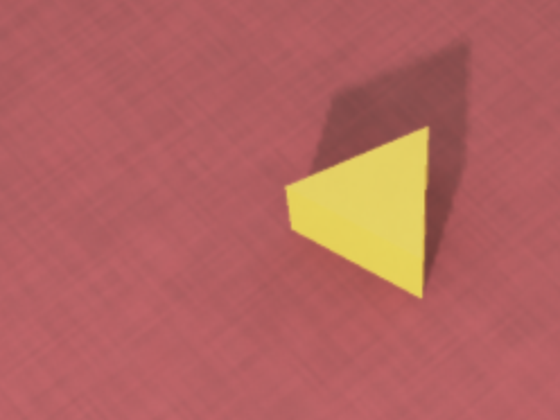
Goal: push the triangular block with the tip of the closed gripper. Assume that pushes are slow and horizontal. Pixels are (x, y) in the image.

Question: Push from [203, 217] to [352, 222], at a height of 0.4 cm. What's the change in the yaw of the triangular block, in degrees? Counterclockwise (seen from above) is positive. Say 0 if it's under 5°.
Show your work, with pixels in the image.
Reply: In the image, it goes mostly right.
The center of mass is at [379, 211]. Projected to the push's height, it's at [380, 223].
The push's line passes through the center of mass.
Pushing right, through the center of mass, slides it with almost no turn.
Answer: 0
